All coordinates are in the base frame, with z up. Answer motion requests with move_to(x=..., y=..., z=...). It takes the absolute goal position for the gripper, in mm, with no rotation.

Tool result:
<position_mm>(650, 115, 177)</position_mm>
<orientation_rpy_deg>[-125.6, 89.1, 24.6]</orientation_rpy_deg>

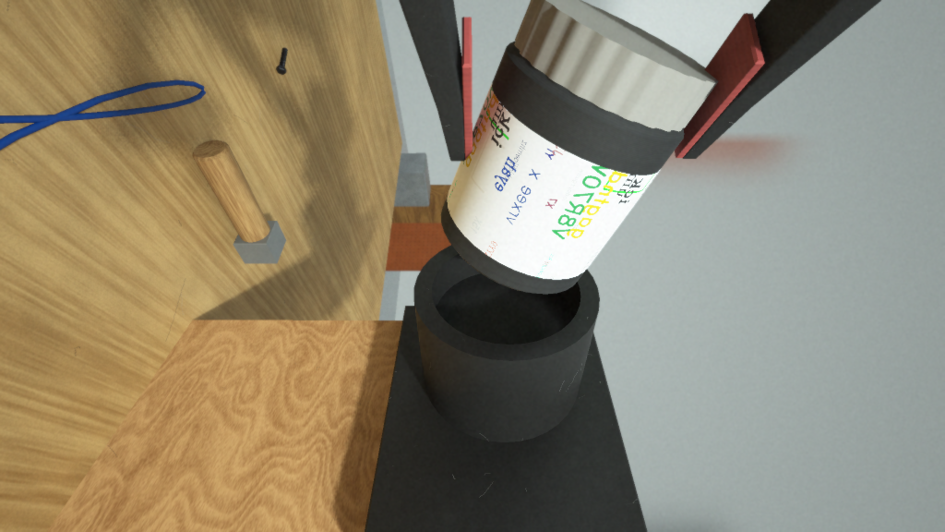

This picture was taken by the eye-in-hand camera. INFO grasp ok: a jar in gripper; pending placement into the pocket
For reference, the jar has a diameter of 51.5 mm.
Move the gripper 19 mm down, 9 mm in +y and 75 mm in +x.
move_to(x=725, y=124, z=158)
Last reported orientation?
[-125.6, 89.1, 24.6]
